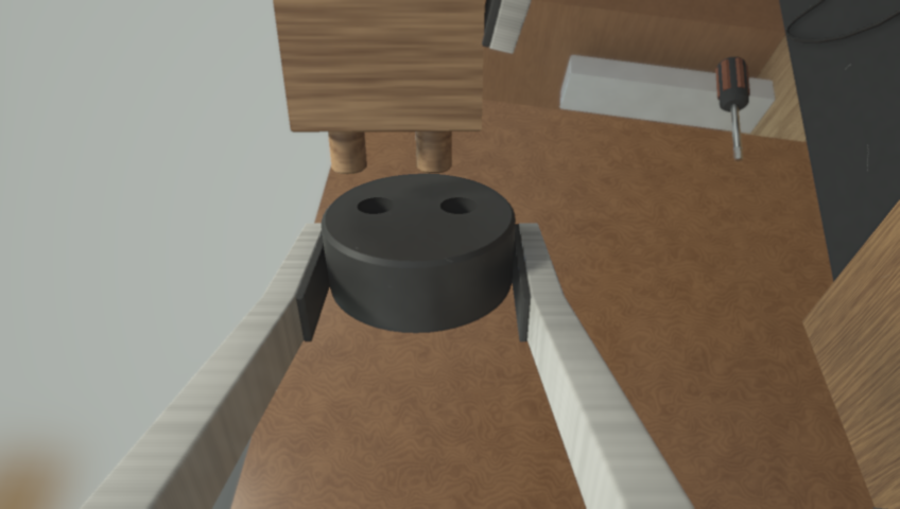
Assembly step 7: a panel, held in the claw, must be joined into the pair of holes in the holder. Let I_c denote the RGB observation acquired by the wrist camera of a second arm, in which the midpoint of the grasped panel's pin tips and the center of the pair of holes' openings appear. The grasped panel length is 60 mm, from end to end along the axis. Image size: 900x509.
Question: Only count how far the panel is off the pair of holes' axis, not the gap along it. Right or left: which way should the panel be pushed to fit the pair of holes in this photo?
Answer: It should be pushed to the right.

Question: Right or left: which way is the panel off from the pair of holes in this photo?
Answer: It's off to the left.

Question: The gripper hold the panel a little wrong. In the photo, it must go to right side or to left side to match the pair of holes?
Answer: Right side

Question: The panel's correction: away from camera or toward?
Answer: Toward the camera.

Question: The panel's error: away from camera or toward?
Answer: Away from the camera.

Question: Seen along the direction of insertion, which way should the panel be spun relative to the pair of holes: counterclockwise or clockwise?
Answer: It should be spun clockwise.

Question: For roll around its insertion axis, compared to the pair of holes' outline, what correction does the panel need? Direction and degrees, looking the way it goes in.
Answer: Clockwise 2°

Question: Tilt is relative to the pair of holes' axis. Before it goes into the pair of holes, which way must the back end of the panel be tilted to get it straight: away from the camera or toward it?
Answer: The back end must be tilted 4° toward the camera.

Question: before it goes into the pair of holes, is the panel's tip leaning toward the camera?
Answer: yes
